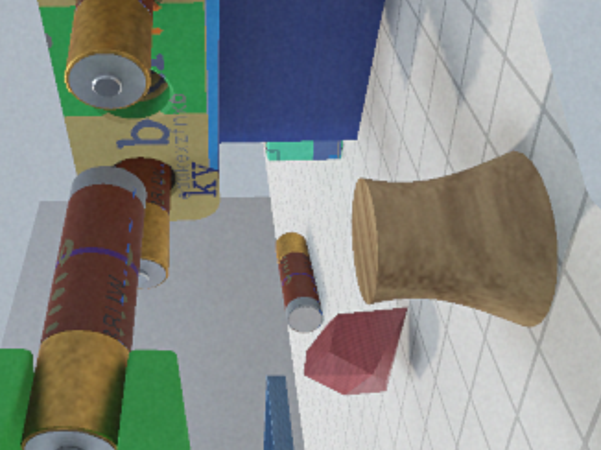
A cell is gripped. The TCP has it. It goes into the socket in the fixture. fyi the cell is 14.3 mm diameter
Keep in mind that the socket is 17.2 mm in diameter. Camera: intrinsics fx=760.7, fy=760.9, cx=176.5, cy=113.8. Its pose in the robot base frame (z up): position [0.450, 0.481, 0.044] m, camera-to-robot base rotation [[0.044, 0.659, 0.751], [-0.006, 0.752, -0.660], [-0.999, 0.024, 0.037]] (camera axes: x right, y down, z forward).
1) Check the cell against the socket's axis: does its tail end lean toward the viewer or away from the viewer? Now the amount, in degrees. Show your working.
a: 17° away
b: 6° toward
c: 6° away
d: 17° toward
If it were straight, the cell would be seen about 53° from end-on
It's seen about 47° from end-on
Its tail end leans 53 - 47 = 6° toward the viewer, so its tip points away from the viewer
Final answer: b

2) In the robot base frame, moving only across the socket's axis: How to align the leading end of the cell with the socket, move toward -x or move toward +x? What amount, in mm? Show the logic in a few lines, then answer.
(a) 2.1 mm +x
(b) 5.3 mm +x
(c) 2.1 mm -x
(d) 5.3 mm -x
Move to the right ≈ 3.1 mm, along [0.15, 0.00, -0.99]
Move away from the viewer ≈ 4.9 mm, along [0.99, 0.02, 0.15]
x: 3.1 × 0.15 + 4.9 × 0.99 = 5.3 mm
Final answer: b

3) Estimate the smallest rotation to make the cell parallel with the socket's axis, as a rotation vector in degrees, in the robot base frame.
[-2, 0, -6]

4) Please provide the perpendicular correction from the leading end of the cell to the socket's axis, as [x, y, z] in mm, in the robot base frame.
[5.3, 0.1, -2.3]

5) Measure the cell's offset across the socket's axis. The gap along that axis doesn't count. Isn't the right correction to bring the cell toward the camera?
No

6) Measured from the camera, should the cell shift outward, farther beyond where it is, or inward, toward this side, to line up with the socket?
Outward

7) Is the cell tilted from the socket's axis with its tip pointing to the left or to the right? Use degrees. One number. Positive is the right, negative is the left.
2

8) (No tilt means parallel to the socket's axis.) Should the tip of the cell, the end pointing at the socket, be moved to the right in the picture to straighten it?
No

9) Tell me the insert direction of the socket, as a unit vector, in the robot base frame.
[0.02, -1.00, 0.00]

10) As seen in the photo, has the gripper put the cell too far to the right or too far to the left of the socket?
It has put it too far to the left.

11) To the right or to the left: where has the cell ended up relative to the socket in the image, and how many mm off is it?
To the left, 3.1 mm

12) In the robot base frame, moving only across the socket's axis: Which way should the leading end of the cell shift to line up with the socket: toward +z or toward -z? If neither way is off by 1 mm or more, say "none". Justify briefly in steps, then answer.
Move to the right ≈ 3.1 mm, along [0.15, 0.00, -0.99]
Move away from the viewer ≈ 4.9 mm, along [0.99, 0.02, 0.15]
z: 3.1 × -0.99 + 4.9 × 0.15 = -2.3 mm
Final answer: -z
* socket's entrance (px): (131, 95)
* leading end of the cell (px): (108, 191)
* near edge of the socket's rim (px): (133, 67)
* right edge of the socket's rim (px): (169, 98)
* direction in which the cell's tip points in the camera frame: [0.04, -0.66, 0.75]
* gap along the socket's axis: 30.2 mm
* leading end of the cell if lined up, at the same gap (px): (123, 207)
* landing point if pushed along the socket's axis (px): (118, 79)
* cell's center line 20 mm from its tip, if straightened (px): (101, 285)
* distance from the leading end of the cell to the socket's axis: 5.8 mm
